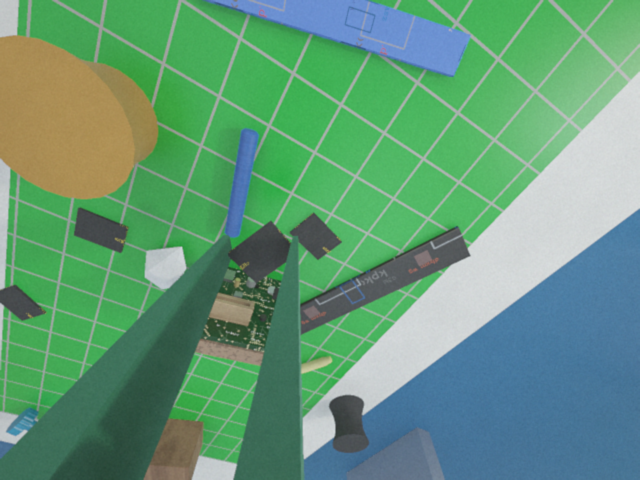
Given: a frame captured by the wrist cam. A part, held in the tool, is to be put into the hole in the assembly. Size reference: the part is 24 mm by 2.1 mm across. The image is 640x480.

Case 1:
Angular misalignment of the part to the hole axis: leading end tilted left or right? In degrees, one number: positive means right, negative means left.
-33

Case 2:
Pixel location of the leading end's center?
(241, 268)

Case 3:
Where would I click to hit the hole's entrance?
(230, 300)

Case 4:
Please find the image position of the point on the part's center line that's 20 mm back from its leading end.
(268, 249)

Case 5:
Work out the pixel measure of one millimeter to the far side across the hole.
1.2

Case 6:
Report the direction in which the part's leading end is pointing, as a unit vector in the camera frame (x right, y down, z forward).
[-0.80, 0.56, 0.22]

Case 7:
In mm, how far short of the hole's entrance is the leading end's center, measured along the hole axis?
25.4 mm

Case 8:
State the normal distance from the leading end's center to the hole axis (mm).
1.5

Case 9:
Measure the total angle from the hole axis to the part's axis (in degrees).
33
